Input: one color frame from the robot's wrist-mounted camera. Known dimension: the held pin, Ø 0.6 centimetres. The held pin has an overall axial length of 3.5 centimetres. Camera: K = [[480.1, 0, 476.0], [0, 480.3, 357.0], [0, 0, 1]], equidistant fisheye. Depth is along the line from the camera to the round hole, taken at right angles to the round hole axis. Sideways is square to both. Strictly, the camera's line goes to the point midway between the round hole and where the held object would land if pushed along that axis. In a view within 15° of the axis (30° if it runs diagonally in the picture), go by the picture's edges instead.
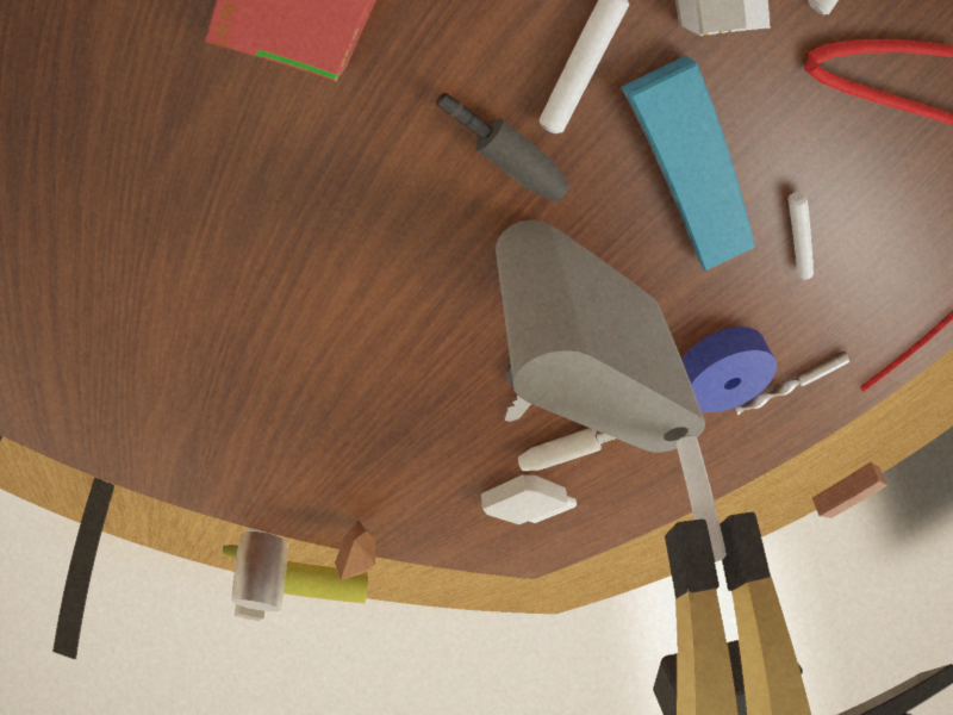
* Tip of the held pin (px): (686, 439)
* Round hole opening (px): (675, 434)
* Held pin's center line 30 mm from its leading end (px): (711, 541)
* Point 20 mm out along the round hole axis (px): (695, 500)
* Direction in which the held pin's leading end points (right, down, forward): [-0.01, -0.76, 0.64]
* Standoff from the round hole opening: 1.4 mm
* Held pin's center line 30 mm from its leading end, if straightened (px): (715, 541)
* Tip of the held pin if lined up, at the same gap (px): (677, 438)
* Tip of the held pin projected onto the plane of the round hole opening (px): (684, 434)

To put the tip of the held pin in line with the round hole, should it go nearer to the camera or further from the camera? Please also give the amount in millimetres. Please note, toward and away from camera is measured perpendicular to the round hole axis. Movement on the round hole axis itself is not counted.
Nearer, 2.2 mm

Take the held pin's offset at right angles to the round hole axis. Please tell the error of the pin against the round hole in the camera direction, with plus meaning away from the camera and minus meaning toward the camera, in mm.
+2.2 mm

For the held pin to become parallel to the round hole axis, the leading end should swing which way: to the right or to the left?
Left
